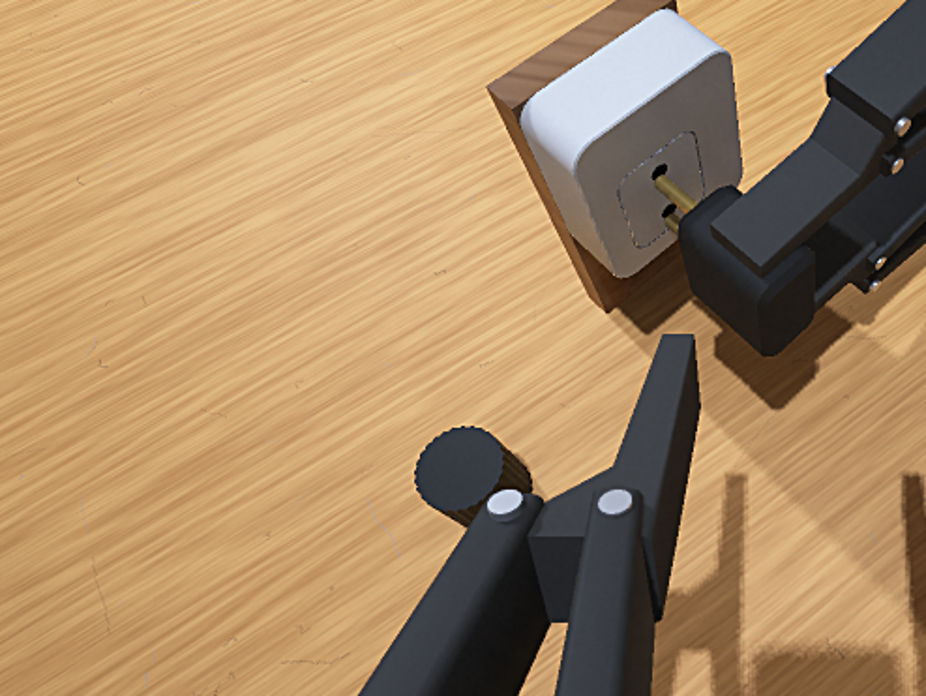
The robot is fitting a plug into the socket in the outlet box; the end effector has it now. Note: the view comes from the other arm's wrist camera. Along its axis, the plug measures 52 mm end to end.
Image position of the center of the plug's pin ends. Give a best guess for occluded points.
(664, 200)
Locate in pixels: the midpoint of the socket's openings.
(664, 192)
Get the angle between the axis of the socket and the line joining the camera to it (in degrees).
59
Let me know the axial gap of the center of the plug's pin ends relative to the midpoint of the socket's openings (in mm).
1.8
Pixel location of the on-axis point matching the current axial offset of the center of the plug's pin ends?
(668, 195)
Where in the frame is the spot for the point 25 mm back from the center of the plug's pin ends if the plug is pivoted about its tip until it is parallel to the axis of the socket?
(723, 251)
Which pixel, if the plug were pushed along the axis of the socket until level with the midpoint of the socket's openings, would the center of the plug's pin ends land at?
(660, 196)
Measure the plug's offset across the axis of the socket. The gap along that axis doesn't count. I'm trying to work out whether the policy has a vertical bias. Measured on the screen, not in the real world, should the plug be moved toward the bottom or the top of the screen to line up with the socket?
Top
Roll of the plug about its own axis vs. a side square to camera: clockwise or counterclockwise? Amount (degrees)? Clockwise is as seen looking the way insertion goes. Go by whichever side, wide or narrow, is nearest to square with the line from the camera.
20 degrees clockwise
